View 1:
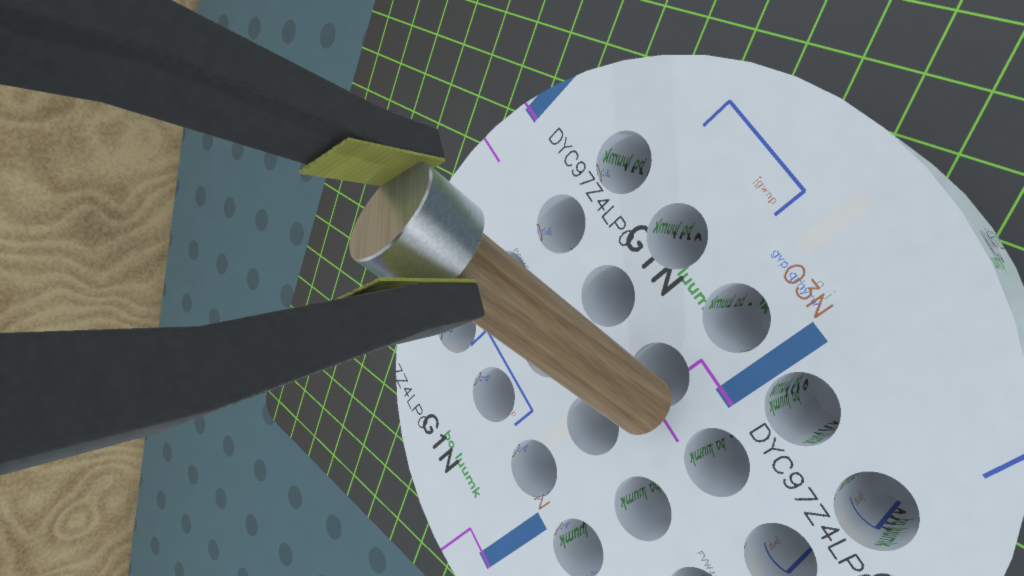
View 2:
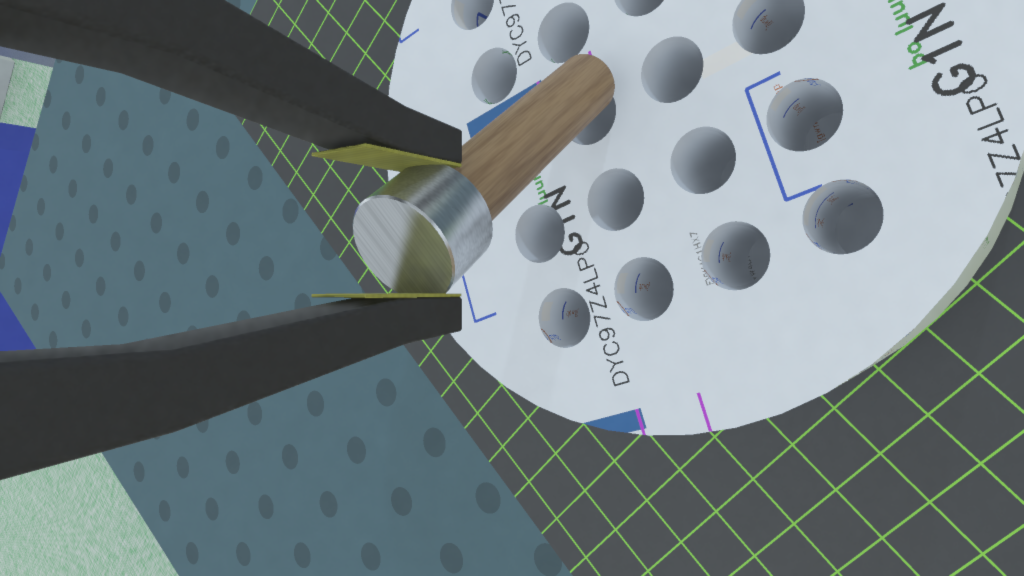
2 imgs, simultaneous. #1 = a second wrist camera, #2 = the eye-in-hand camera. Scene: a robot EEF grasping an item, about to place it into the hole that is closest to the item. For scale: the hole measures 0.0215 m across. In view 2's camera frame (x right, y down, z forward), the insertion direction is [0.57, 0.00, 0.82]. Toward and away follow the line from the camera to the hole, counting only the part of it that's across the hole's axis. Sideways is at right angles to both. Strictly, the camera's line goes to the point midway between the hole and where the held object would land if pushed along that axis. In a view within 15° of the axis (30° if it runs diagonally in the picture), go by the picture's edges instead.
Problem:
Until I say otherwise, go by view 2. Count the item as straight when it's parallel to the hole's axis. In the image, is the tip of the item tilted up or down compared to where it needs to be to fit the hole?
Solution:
up
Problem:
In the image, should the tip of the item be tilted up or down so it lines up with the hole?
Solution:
down
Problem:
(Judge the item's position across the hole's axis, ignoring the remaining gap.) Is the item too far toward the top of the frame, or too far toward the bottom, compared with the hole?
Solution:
Too far toward the top
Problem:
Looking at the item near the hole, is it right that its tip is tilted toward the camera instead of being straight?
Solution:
No
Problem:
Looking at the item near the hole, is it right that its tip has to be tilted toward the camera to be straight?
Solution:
Yes
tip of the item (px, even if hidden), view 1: (646, 407)
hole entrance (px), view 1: (659, 374)
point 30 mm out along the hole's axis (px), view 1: (612, 385)
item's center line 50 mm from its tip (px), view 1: (549, 332)
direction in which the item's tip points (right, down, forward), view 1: [0.66, 0.52, 0.55]
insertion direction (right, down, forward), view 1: [0.62, -0.01, 0.78]
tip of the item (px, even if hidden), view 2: (588, 81)
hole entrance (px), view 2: (588, 114)
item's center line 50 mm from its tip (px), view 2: (520, 143)
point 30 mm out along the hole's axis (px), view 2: (543, 95)
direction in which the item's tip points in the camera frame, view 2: [0.47, -0.55, 0.69]
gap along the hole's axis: 0.71 cm
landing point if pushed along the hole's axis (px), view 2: (598, 86)
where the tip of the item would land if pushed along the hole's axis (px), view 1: (656, 404)
